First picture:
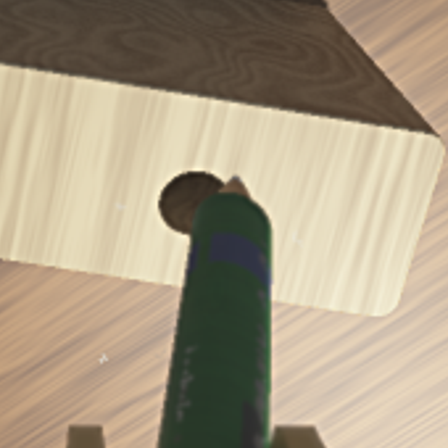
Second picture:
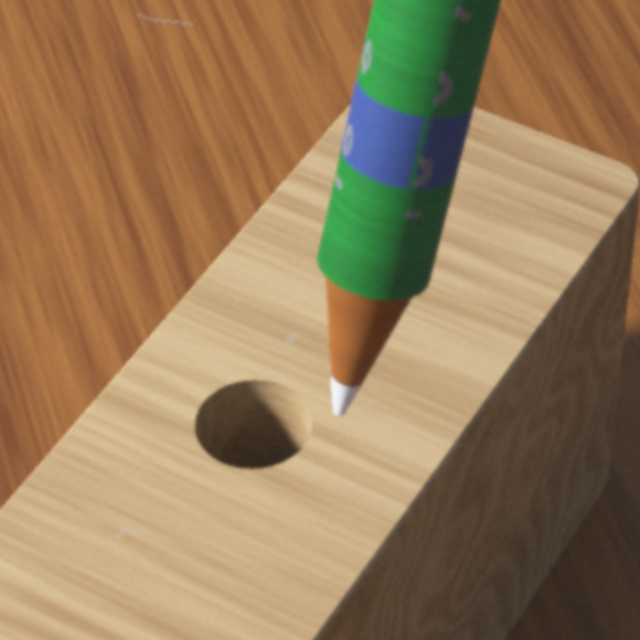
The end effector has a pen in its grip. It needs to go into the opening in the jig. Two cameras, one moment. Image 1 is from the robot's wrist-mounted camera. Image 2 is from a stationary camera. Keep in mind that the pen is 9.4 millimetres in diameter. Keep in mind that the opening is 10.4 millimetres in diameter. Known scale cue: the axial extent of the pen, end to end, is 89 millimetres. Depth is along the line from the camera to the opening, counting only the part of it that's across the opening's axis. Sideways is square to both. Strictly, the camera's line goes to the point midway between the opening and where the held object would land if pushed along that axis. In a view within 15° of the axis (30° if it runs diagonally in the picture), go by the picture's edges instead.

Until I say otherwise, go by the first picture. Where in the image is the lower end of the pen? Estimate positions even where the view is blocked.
(236, 178)

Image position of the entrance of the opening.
(194, 203)

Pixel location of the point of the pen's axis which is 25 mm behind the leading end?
(228, 274)

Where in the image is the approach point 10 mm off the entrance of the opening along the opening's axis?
(211, 246)

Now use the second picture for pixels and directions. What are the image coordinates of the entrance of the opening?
(253, 423)

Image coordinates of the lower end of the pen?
(339, 412)

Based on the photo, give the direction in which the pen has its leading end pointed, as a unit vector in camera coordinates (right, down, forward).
[-0.19, 0.83, 0.52]

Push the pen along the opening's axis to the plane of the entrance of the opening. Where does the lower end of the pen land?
(340, 477)

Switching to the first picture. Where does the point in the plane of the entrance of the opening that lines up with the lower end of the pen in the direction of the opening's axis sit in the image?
(220, 144)

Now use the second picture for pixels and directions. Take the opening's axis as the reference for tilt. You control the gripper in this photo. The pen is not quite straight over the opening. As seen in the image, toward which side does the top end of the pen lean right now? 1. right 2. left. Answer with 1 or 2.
1

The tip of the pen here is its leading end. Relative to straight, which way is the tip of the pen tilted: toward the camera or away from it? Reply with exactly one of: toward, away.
toward

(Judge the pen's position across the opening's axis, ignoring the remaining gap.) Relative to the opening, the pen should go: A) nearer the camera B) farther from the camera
B

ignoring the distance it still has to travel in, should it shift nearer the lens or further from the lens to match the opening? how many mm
further from the lens, 6 mm
